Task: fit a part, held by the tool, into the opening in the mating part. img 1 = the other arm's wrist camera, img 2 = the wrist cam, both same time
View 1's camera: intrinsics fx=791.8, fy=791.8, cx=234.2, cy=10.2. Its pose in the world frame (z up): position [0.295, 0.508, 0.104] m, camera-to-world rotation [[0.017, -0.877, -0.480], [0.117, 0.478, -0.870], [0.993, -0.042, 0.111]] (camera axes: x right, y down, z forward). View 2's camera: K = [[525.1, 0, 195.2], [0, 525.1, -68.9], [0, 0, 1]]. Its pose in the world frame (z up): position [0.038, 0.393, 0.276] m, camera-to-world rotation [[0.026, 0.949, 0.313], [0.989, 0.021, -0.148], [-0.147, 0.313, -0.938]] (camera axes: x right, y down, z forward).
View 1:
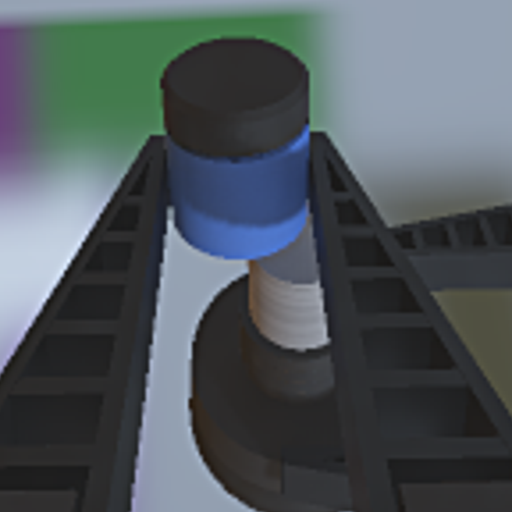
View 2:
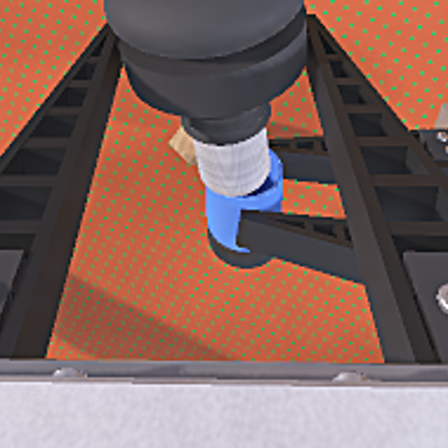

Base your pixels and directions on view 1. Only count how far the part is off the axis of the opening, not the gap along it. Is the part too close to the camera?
No.

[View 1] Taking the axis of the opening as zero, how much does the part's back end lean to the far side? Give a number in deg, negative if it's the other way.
7.0

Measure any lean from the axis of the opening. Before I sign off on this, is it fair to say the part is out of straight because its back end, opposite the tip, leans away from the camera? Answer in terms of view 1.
Yes
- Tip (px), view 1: (300, 240)
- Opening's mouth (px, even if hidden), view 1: (239, 210)
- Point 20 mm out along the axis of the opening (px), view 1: (242, 278)
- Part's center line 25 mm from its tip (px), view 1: (298, 307)
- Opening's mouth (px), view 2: (244, 167)
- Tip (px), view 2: (235, 168)
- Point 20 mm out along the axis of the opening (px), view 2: (243, 123)
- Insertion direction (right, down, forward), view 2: [0.03, 0.93, 0.36]
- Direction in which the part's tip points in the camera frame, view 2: [0.15, 0.92, 0.35]
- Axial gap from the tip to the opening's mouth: 12.7 mm
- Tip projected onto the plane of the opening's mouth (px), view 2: (235, 197)
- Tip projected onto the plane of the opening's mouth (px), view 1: (301, 196)
